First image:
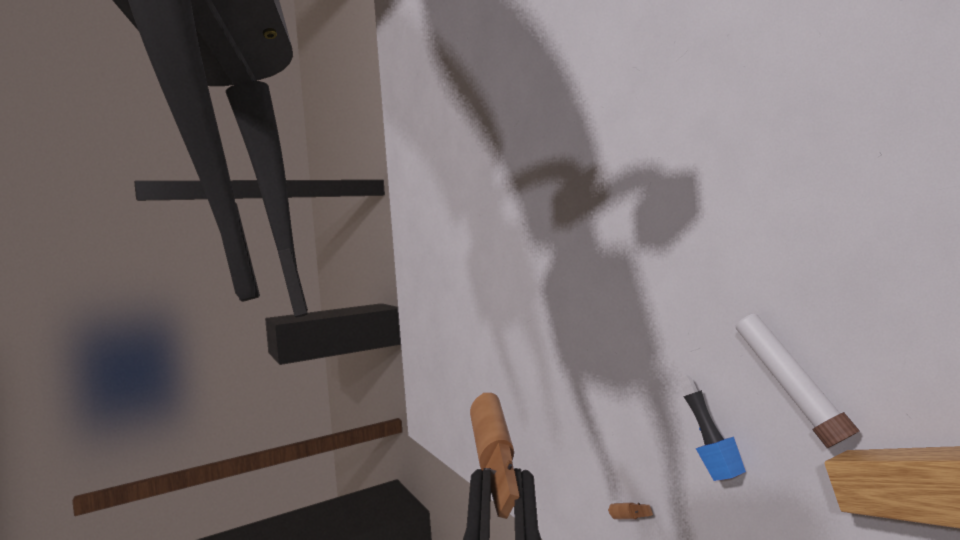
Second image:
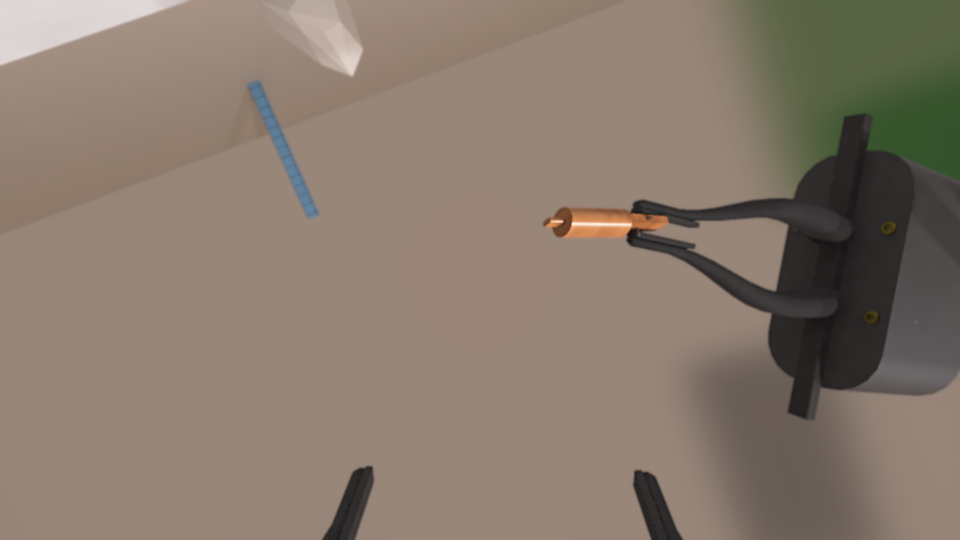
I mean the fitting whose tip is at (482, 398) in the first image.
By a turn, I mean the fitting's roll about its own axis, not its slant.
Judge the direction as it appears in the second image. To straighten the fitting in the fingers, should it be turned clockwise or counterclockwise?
clockwise
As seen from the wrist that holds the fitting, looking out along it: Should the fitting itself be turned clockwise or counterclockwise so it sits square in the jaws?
counterclockwise
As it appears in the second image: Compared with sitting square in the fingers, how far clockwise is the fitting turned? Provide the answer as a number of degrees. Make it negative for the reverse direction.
-25
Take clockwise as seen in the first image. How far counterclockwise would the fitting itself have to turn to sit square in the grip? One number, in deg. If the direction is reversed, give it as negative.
25
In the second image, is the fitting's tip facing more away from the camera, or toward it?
toward
